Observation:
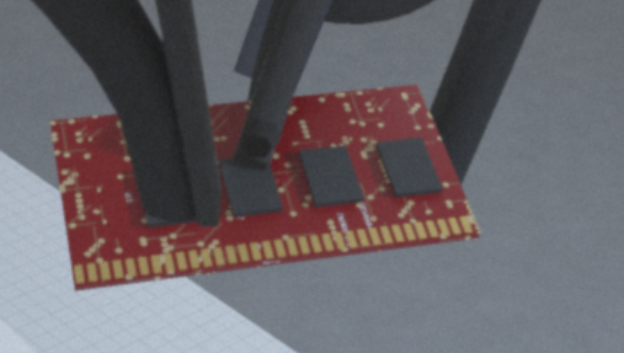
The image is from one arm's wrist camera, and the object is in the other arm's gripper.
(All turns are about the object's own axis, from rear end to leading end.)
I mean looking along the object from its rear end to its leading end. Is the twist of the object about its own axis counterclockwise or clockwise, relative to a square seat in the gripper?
Clockwise
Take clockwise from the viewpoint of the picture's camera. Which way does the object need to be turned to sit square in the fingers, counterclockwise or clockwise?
Clockwise
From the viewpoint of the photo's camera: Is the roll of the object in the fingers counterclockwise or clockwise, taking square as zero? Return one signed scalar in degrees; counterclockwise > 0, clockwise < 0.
+14
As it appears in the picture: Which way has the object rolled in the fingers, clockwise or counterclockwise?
Counterclockwise
